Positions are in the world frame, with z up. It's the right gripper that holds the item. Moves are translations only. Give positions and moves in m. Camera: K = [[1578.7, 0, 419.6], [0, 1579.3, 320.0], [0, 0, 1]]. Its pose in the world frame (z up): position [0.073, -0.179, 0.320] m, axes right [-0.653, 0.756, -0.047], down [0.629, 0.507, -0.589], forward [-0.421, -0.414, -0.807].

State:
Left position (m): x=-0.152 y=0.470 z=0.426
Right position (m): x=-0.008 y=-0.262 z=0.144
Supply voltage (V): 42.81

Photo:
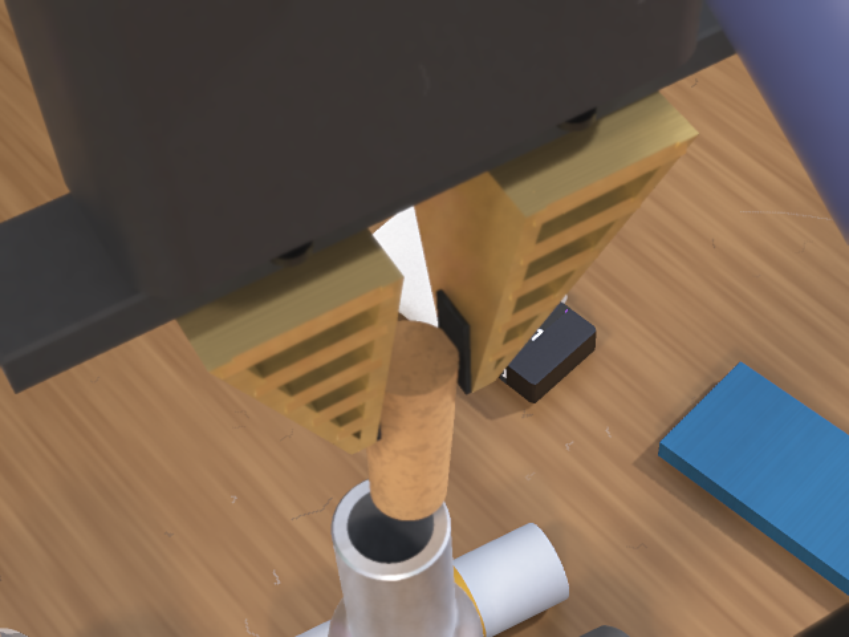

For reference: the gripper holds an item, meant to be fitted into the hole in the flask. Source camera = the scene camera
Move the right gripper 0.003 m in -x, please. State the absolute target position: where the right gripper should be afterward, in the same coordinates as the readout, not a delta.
x=-0.011 y=-0.262 z=0.144
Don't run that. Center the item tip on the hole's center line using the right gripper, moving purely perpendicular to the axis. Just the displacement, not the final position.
x=0.006 y=0.002 z=0.000
